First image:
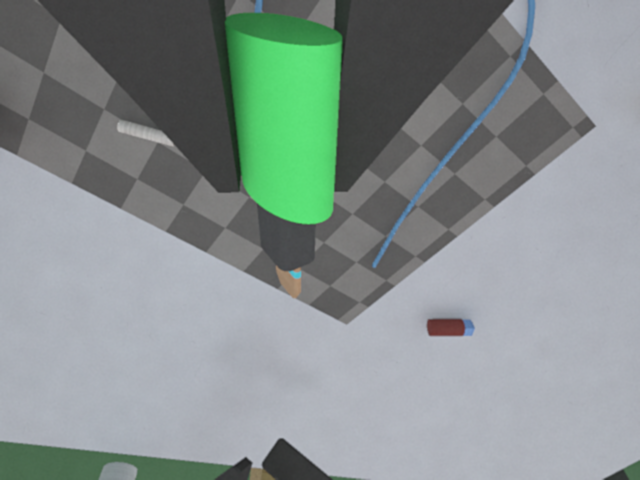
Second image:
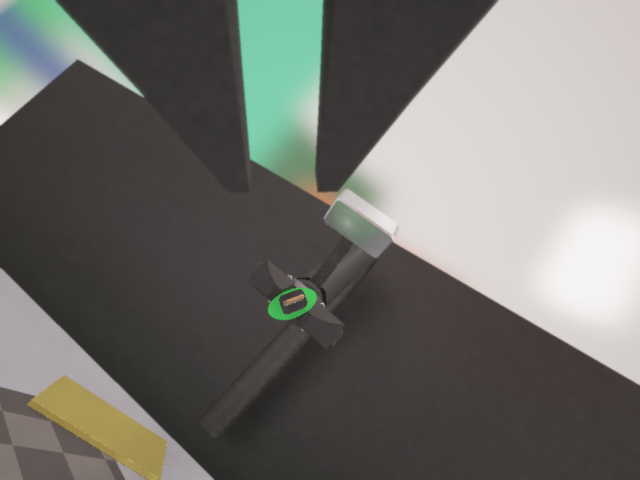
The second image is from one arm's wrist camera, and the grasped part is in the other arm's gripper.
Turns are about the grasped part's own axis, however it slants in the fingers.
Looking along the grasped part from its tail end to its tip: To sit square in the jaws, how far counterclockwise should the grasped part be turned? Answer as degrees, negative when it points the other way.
-29

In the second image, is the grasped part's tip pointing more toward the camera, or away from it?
toward
